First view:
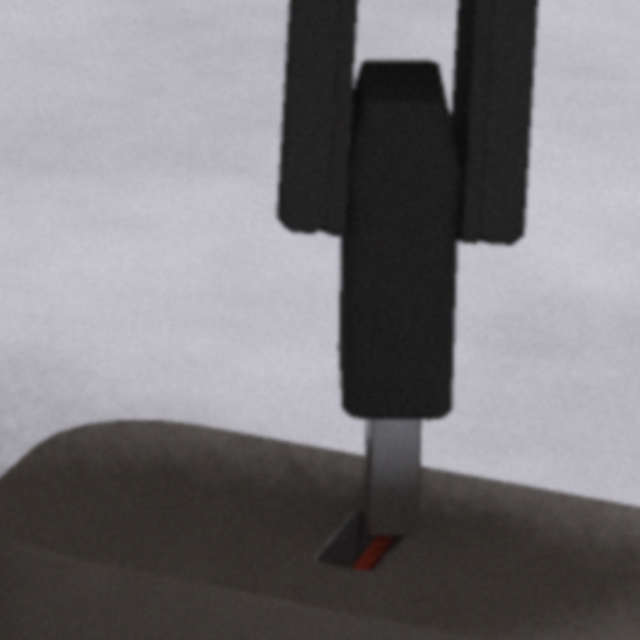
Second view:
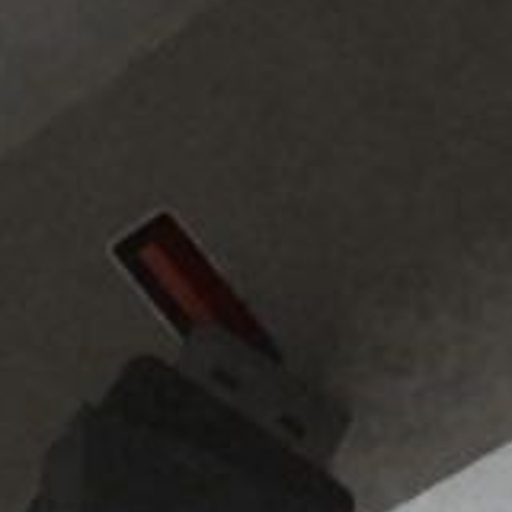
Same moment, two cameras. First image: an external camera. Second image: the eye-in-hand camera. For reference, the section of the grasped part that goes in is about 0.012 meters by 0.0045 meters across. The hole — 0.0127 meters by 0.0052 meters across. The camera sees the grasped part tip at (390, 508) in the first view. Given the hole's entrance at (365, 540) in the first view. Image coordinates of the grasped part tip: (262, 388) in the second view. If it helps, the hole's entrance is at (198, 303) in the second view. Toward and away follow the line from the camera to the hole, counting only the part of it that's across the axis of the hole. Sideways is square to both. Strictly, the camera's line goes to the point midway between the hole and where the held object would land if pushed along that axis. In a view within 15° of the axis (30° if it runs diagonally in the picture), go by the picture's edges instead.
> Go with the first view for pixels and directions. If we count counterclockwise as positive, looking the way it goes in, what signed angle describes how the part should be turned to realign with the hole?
-19°
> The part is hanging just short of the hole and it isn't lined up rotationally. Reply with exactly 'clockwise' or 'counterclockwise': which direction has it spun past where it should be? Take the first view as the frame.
counterclockwise
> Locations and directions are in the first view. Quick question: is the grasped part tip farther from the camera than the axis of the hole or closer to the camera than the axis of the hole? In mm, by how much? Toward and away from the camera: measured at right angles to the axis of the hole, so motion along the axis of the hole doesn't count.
Farther, 6.8 mm
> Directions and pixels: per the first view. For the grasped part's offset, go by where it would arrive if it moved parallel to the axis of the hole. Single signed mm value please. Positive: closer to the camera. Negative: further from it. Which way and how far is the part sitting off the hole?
-6.8
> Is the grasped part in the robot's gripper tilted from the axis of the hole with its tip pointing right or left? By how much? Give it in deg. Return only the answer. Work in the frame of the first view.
Right, 3°
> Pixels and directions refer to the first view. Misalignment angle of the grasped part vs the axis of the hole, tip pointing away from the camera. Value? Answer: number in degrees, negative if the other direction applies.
1
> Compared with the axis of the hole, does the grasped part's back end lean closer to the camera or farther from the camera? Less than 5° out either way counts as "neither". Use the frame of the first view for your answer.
neither
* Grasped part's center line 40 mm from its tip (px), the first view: (402, 84)
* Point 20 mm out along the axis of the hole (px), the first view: (381, 328)
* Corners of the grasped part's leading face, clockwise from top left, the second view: (204, 312), (355, 416), (318, 464), (170, 361)
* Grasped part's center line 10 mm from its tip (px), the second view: (223, 457)
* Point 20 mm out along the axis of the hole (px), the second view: (109, 454)
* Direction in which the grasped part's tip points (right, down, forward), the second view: [0.28, -0.54, 0.79]
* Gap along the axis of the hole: 0.4 mm
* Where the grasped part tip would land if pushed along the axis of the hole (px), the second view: (263, 386)
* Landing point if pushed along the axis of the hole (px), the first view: (390, 512)
